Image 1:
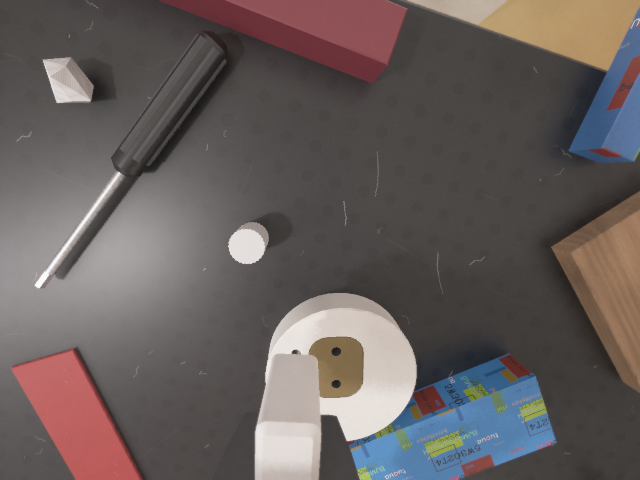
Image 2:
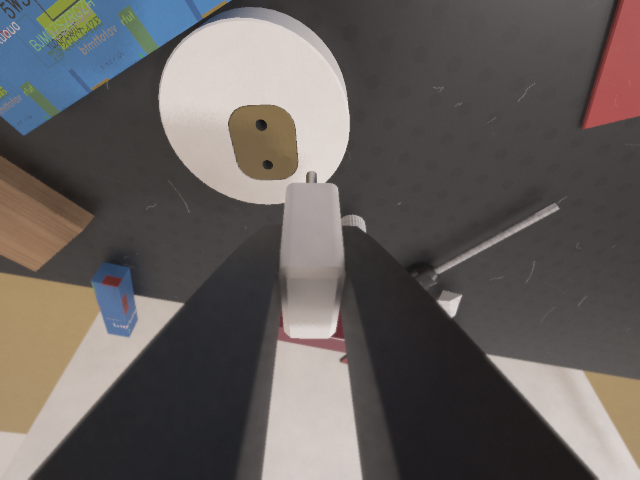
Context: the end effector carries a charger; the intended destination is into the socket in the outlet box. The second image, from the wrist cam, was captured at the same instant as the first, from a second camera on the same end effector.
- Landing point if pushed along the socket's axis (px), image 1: (295, 349)

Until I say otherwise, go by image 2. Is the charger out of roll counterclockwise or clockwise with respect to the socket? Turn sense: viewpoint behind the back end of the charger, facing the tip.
Clockwise
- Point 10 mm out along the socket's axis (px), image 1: (338, 380)
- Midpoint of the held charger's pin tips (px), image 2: (311, 193)
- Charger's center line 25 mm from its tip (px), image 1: (292, 412)
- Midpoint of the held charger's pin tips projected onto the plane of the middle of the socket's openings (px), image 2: (312, 168)
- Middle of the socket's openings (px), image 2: (264, 146)
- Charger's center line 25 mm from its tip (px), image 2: (310, 237)
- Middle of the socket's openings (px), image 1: (336, 368)
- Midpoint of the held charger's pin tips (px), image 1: (295, 372)

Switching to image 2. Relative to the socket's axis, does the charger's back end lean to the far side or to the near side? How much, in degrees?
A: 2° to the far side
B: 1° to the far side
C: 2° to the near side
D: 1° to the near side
A

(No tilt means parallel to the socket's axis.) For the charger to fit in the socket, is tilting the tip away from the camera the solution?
Yes
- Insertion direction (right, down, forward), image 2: [0.04, -0.71, 0.70]
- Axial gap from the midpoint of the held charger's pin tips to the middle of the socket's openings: 19.2 mm

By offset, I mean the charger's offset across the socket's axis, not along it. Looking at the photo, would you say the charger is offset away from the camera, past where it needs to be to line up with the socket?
Yes

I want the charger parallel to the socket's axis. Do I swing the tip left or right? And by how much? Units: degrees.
3° right

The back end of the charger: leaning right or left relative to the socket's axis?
Right

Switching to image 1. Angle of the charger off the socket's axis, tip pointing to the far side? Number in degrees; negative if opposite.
3

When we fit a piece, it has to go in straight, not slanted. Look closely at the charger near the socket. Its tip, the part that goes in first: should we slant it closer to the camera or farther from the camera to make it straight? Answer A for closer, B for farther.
A

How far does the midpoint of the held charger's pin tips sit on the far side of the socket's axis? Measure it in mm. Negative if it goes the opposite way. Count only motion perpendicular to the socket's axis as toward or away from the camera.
-13.2
